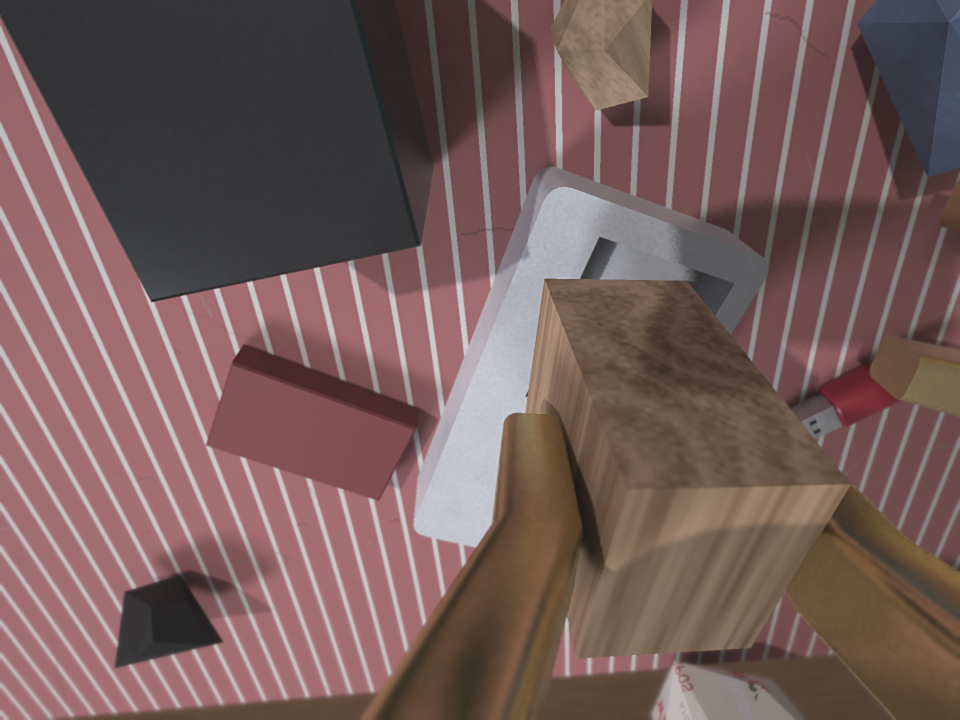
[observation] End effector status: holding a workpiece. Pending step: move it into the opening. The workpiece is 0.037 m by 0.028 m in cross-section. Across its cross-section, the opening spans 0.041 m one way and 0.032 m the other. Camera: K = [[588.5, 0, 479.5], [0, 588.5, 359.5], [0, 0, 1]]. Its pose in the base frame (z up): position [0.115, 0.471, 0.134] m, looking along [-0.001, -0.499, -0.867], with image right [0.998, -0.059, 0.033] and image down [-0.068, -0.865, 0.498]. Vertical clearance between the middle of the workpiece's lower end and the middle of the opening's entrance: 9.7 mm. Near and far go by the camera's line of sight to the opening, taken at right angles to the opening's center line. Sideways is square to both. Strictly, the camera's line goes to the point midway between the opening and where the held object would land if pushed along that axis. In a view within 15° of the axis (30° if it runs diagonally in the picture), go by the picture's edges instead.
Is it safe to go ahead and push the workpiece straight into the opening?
Not yet. Swing the workpiece's tail end 7 degrees toward the viewer, pivoting on its leading end. Turn it 16 degrees clockwise, as seen from its tail end. Shift the workpiece 6 mm to the right and 5 mm away from the viewer. Then push it straight in.
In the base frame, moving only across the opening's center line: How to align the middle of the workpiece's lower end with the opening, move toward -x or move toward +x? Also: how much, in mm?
8 mm +x
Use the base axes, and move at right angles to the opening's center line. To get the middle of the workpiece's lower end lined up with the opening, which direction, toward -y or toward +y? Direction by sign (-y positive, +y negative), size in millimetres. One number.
2
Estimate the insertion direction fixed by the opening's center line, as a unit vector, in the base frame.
[0.00, 0.00, -1.00]
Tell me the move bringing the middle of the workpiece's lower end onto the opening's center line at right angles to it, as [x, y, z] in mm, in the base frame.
[8.0, -2.0, 0.0]
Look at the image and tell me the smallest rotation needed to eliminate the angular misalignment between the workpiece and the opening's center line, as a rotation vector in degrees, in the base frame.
[-6, -3, 0]
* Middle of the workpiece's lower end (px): (598, 358)
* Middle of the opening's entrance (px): (624, 342)
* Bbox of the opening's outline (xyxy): [525, 236, 734, 430]
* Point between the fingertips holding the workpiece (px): (647, 460)
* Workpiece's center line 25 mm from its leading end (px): (635, 441)
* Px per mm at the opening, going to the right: 4.6
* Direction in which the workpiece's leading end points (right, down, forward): [-0.09, -0.58, 0.81]
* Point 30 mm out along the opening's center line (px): (665, 421)
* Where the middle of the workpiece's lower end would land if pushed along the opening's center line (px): (589, 337)
